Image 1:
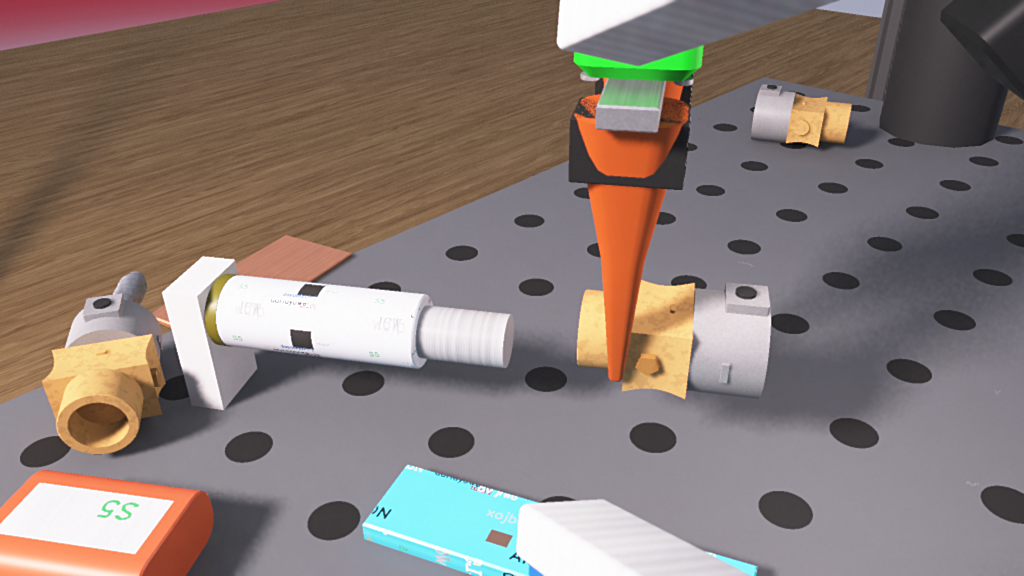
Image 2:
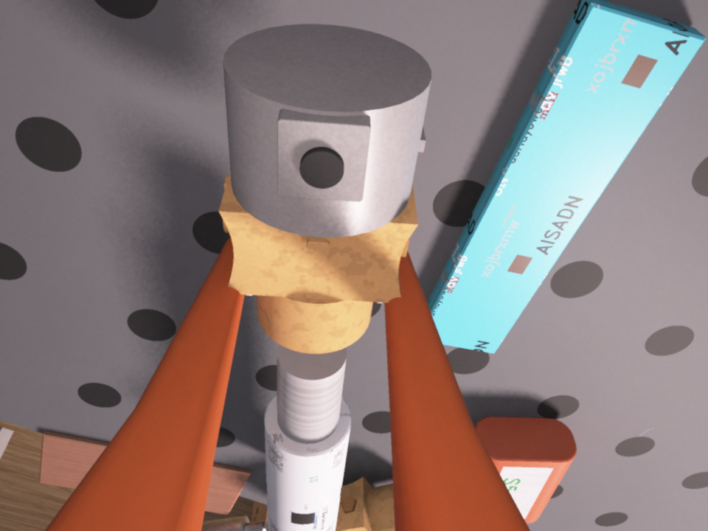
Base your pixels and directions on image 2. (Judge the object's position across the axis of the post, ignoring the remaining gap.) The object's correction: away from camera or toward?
Away from the camera.
